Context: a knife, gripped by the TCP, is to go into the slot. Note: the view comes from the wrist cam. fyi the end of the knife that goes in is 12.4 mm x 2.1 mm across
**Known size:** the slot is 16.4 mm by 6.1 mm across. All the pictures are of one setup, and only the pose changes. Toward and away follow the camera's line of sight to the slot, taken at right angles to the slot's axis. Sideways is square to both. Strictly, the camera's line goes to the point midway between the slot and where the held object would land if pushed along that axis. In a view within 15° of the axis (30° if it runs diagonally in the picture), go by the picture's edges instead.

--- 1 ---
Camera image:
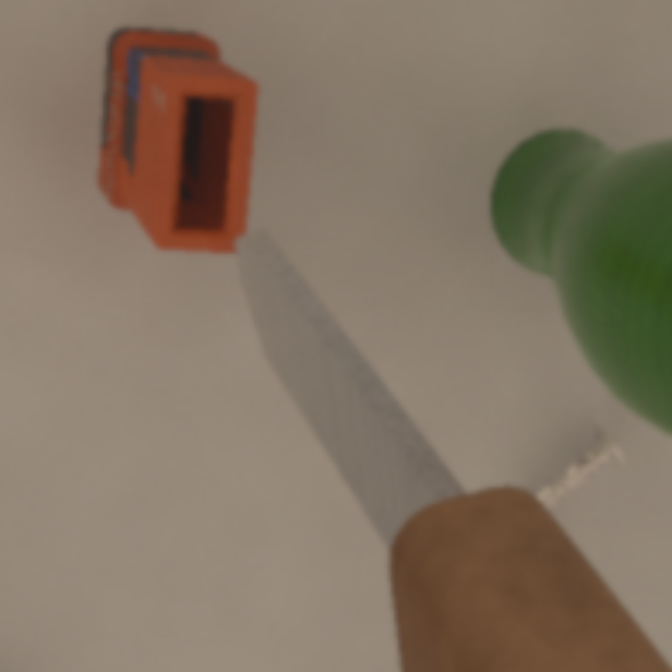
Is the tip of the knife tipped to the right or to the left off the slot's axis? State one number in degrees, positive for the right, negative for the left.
-4.3

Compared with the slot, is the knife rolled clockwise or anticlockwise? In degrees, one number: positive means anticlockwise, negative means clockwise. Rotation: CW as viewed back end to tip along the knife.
16.7

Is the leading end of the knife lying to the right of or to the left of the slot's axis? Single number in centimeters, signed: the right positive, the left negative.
-0.37

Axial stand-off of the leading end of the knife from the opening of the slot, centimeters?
Hard to tell when looking along the axis: probably 3.90 to 6.30 cm. A look from the side would help.

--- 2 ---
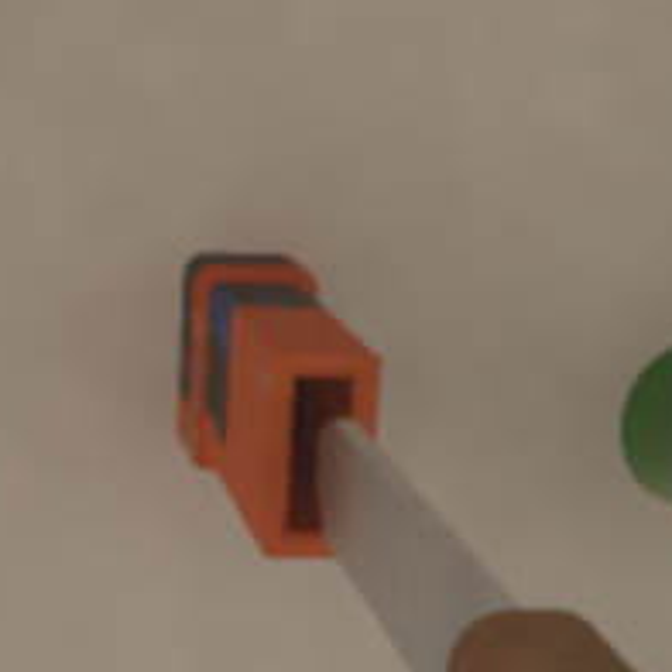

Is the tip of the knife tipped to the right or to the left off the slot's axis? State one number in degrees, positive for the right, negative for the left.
0.0

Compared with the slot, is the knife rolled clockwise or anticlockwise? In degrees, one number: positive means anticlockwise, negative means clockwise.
0.0

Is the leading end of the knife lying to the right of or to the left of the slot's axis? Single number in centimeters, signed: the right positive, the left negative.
0.00

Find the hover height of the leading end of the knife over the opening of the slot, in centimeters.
0.05

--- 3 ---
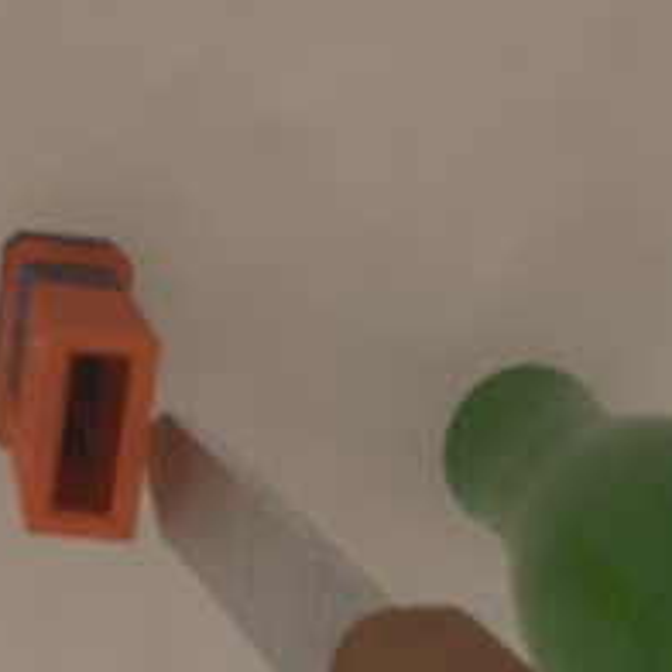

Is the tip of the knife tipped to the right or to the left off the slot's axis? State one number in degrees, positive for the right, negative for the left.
-7.0

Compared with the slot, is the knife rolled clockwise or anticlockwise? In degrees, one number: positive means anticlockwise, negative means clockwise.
5.5

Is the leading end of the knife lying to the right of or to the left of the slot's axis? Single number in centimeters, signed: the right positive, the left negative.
0.49

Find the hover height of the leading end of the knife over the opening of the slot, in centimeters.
0.16

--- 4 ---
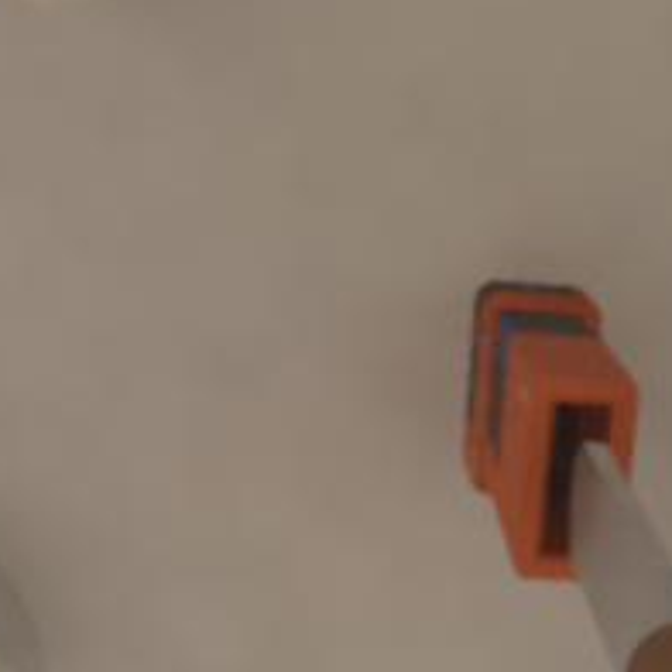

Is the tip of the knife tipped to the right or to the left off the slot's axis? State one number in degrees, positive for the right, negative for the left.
0.0

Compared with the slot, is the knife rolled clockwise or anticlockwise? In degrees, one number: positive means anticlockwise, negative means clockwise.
0.0

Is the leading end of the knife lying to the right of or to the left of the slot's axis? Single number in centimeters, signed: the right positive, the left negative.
0.00

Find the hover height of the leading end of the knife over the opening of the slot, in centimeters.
0.02

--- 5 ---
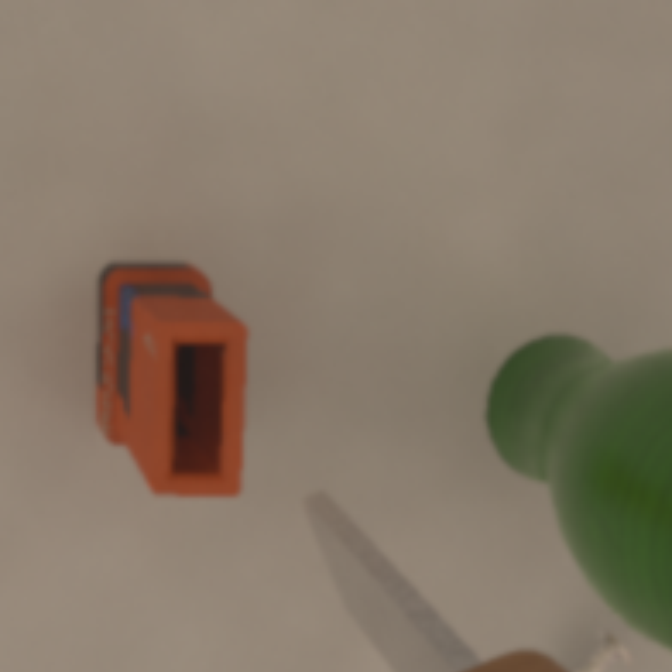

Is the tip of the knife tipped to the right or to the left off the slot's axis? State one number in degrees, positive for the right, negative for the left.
0.0

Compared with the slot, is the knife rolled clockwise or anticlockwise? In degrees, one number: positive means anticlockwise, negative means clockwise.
23.8

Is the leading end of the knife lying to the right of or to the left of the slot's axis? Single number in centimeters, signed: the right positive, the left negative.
0.62

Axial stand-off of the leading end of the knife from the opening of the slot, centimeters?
Hard to tell when looking along the axis: probably 3.10 to 5.50 cm. A look from the side would help.

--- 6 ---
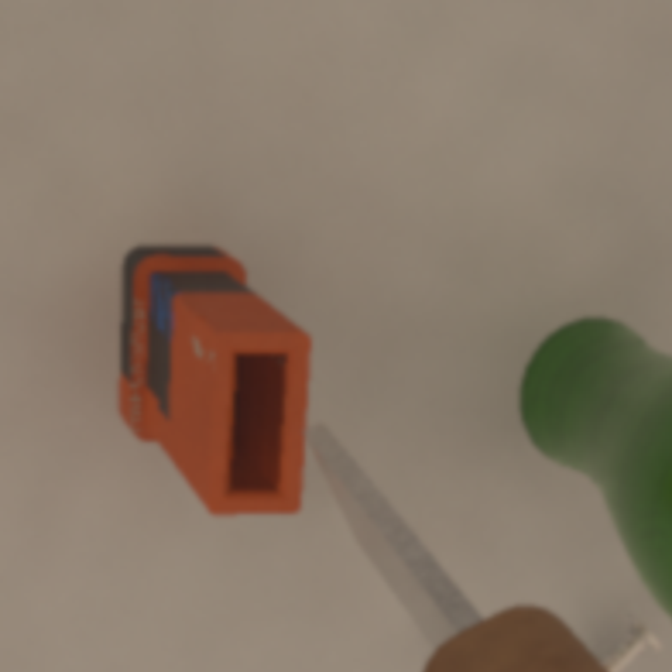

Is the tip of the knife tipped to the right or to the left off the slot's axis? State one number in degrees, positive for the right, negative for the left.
3.6

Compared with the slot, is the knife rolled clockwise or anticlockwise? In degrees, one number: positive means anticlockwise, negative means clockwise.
29.0

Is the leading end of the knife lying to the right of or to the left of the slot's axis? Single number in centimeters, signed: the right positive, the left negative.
-0.02

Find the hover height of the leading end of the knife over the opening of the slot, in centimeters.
2.60

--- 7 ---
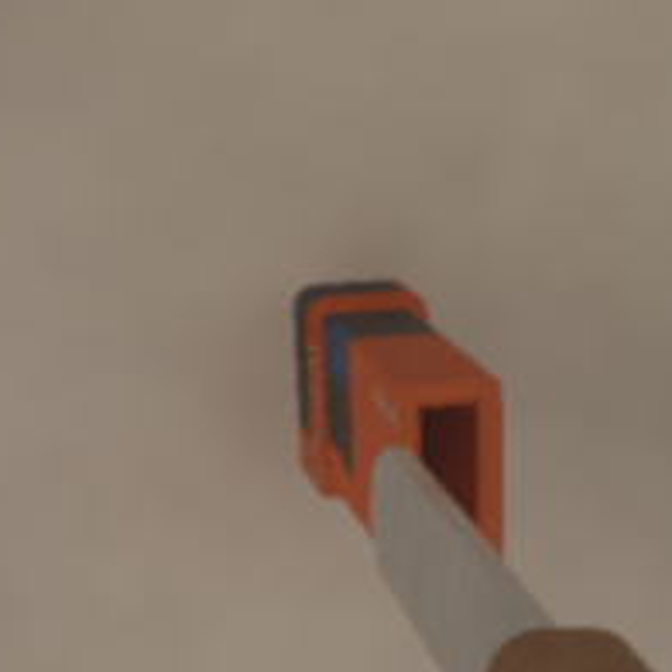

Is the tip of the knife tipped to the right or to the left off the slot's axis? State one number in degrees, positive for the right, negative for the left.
1.4

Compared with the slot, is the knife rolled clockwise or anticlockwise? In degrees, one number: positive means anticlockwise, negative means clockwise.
-5.6

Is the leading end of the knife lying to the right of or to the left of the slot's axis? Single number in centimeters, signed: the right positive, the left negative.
-0.83

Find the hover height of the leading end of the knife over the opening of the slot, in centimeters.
0.11
